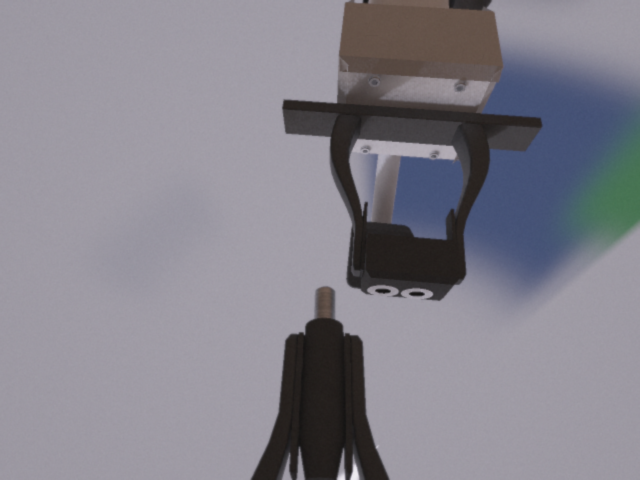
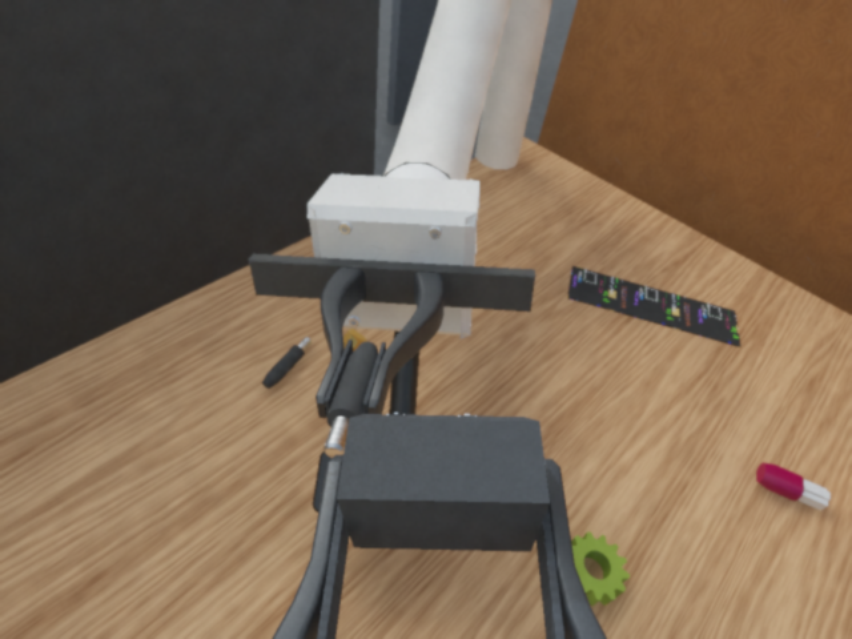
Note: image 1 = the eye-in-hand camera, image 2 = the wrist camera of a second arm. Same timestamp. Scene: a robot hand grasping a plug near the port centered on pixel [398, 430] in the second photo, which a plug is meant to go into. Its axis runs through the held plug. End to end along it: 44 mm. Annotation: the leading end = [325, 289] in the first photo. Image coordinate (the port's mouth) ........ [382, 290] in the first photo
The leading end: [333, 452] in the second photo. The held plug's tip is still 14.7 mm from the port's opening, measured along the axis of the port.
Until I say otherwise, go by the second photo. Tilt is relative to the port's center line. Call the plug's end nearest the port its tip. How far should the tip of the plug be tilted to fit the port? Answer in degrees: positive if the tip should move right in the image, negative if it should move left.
+7°
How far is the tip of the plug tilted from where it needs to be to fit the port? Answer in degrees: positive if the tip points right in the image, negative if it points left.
-7°
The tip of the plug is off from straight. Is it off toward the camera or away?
toward
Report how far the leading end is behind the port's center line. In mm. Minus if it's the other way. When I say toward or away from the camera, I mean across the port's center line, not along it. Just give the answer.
40
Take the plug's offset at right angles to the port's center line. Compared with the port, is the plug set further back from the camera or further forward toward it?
Further back
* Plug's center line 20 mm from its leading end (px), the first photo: [323, 362]
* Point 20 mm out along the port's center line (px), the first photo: [381, 346]
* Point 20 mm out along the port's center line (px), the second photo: [405, 345]
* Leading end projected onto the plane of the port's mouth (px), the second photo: [323, 510]
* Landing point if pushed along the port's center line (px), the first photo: [330, 240]
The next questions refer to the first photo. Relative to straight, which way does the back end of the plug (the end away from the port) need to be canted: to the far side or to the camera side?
Far side
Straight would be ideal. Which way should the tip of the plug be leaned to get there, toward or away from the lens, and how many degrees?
Toward the lens, 14°
